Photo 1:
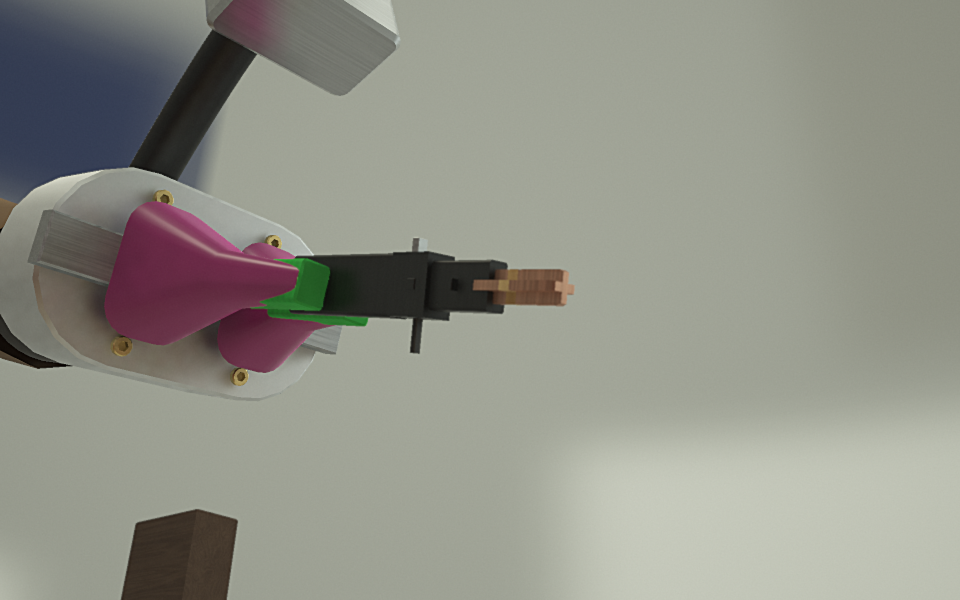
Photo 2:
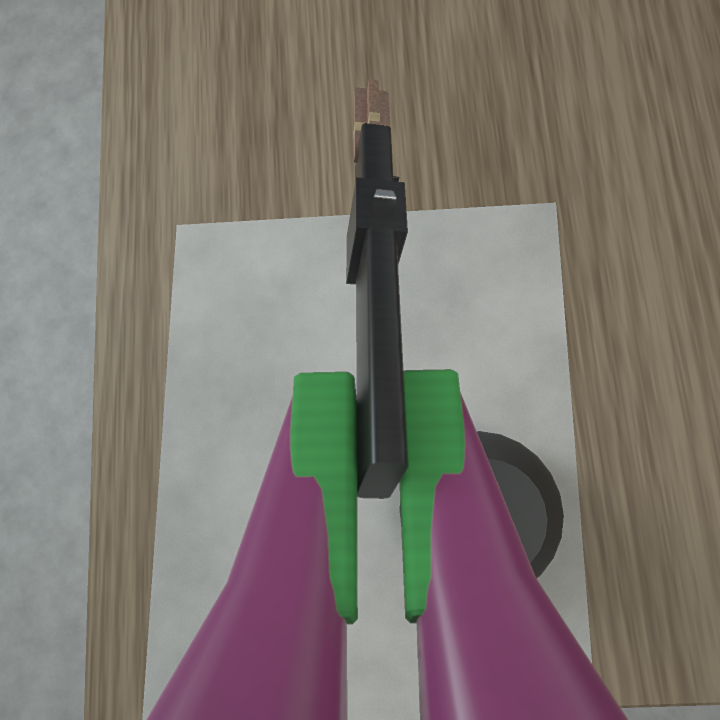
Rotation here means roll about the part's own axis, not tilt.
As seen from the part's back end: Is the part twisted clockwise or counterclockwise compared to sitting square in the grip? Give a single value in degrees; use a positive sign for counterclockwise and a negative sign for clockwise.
-10
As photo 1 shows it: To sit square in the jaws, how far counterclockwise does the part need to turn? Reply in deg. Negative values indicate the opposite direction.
-10
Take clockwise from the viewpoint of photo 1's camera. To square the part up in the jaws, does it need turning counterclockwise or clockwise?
Clockwise
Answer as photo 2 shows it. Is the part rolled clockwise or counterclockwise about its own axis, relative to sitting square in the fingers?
Clockwise
